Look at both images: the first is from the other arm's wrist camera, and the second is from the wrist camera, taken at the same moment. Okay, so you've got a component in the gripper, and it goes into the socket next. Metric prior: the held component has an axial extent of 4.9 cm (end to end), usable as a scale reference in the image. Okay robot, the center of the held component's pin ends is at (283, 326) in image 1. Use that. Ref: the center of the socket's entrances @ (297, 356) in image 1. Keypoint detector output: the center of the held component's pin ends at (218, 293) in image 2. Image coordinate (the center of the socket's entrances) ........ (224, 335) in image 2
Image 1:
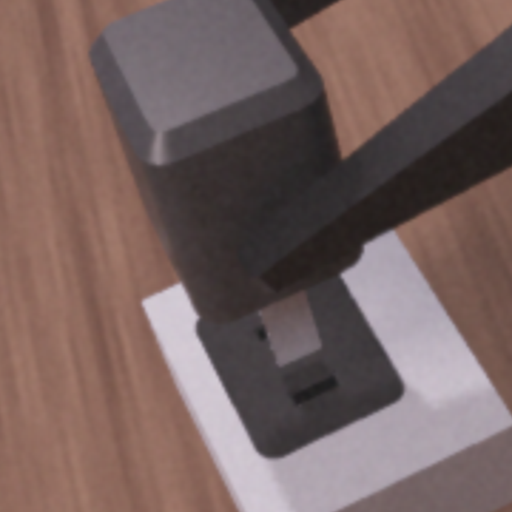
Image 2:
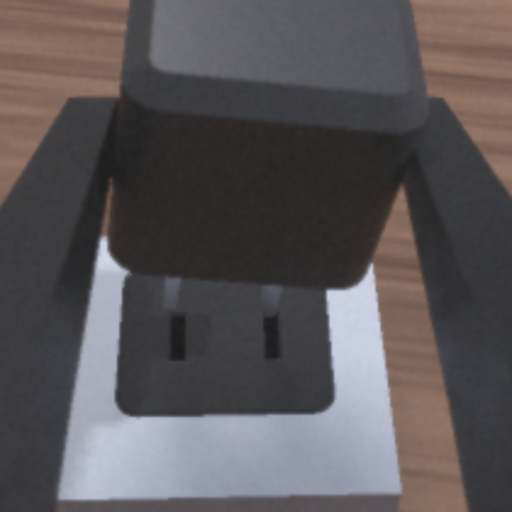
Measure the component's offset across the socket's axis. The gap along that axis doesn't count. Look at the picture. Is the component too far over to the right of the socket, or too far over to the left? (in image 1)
left

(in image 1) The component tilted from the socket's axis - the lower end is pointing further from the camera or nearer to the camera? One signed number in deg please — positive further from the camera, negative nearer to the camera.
-8

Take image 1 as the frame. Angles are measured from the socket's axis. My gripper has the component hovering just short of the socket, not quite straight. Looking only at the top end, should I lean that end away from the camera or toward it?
Toward the camera.

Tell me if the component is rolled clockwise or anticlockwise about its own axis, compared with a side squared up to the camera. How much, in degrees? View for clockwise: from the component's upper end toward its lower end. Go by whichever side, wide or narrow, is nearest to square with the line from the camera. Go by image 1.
8° anticlockwise

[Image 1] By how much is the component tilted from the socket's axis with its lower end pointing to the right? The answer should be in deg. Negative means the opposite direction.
1
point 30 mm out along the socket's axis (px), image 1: (260, 225)
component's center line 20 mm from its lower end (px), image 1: (250, 222)
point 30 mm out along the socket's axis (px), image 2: (221, 198)
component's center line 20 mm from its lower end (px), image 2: (239, 198)
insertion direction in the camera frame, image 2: [0.00, 0.72, 0.69]
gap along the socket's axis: 9.0 mm
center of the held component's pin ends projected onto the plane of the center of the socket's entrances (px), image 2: (219, 330)
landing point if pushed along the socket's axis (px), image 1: (293, 362)
